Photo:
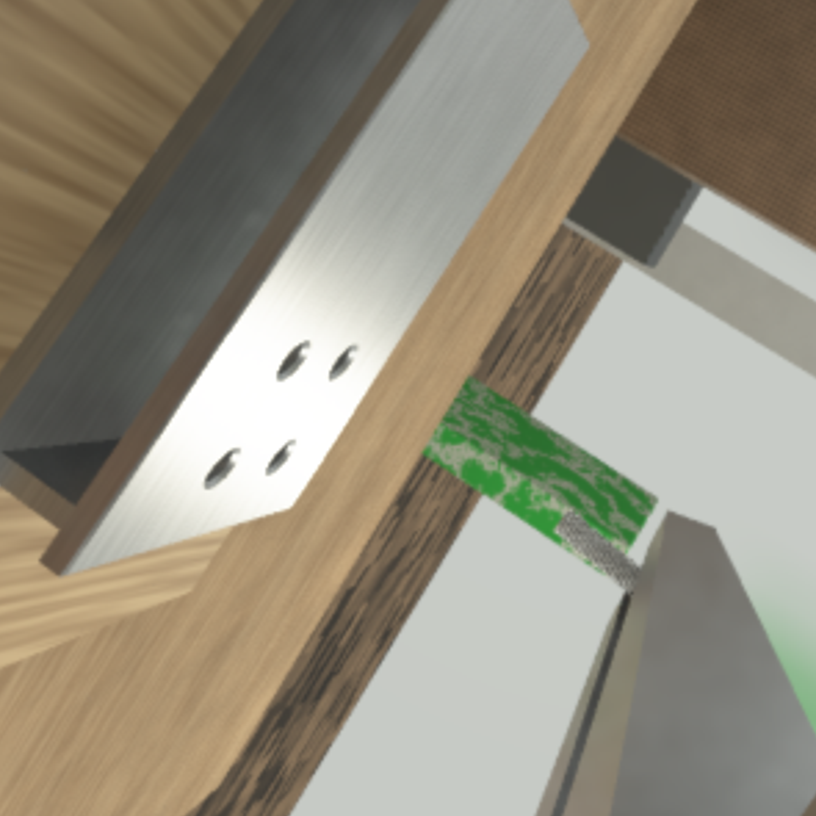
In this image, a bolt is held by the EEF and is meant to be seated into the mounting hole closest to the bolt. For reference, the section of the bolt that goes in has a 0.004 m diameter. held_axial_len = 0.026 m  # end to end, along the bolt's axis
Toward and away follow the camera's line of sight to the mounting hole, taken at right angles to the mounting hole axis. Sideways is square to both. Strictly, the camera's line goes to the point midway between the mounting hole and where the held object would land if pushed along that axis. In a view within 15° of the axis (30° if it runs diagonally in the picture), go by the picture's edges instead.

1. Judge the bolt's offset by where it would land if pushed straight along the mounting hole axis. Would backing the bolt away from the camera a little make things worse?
No
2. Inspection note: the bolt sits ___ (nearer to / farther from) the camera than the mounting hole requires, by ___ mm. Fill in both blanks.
Nearer to, 2 mm
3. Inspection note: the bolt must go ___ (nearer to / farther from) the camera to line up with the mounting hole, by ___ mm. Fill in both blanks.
Farther from, 2 mm
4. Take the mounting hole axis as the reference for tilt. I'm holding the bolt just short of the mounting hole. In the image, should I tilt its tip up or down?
Down
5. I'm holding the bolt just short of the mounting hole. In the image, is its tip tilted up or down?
Up
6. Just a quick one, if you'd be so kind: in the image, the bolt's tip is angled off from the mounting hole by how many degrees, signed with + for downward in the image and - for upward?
-5.8°
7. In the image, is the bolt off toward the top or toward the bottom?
Bottom
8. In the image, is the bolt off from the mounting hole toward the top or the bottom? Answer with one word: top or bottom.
bottom
